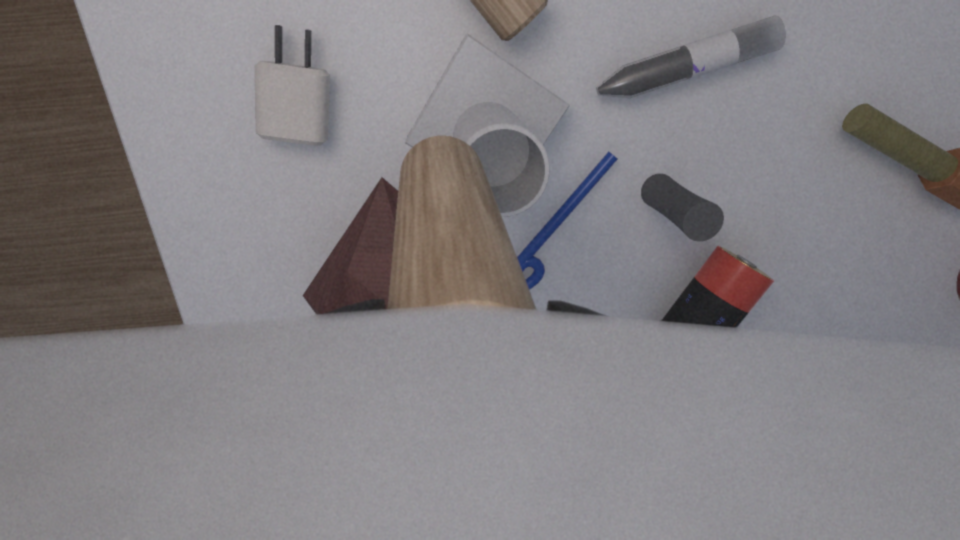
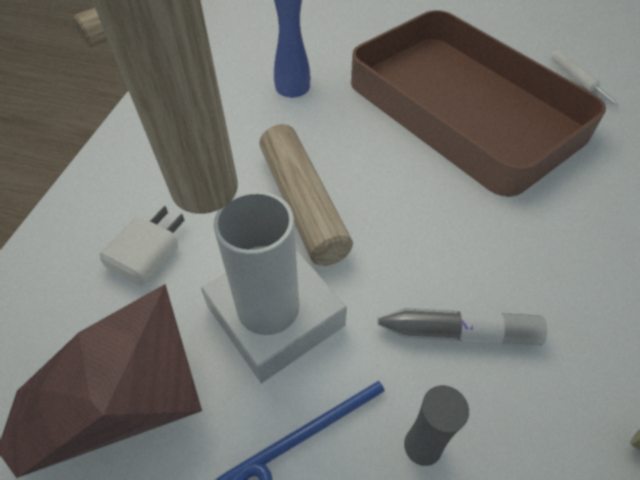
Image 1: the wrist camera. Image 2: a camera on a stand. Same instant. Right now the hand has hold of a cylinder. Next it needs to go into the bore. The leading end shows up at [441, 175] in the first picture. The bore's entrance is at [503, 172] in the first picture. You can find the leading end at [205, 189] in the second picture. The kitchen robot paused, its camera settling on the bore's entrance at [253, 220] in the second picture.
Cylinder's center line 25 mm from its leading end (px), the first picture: [445, 203]
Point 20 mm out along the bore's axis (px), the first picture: [509, 187]
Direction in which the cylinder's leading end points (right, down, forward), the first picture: [-0.10, -0.46, 0.88]
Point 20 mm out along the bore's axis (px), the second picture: [247, 186]
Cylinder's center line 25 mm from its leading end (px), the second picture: [192, 146]
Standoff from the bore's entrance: 9.2 mm
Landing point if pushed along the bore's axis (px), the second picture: [209, 204]
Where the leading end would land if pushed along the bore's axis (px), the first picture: [442, 169]
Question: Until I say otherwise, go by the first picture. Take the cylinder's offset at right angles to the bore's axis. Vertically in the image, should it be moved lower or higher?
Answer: Lower
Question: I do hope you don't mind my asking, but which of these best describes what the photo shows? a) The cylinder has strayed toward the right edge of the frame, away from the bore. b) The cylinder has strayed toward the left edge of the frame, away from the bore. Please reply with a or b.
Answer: b
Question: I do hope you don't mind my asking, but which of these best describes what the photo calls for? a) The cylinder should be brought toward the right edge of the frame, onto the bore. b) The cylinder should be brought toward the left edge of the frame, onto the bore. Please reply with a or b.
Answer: a
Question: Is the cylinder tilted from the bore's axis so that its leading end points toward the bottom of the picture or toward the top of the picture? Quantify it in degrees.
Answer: 5° up
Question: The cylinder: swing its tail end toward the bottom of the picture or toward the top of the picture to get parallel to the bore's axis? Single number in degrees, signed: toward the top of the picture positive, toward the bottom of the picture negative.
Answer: +5
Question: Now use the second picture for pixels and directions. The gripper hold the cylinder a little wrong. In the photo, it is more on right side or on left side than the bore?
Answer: Left side
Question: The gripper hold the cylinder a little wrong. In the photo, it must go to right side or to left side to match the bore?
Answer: Right side
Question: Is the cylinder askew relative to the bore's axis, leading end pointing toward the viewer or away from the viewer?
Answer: Away
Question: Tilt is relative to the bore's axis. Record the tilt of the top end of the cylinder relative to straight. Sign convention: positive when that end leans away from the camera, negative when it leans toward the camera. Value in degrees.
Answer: -5°
